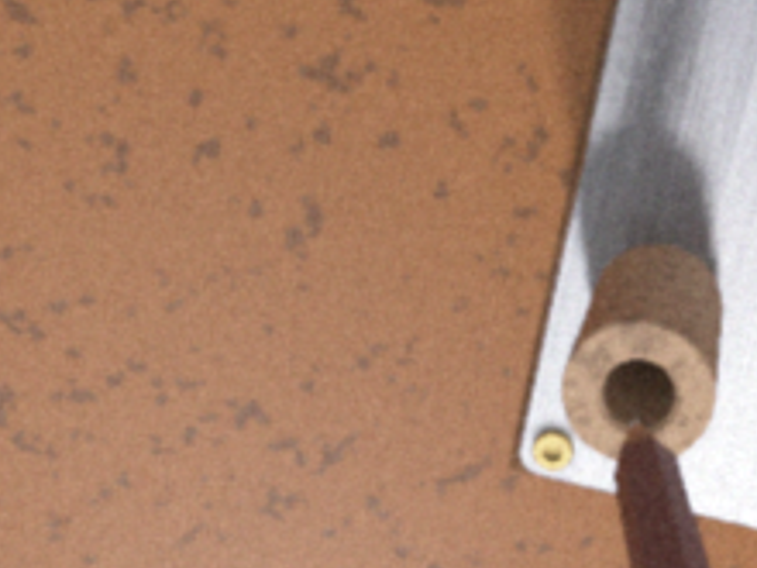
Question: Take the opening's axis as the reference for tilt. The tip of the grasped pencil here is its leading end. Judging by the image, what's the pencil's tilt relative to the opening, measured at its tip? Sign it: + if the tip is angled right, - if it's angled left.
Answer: -11°
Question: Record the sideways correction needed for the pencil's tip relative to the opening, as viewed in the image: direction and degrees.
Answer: Right, 11°
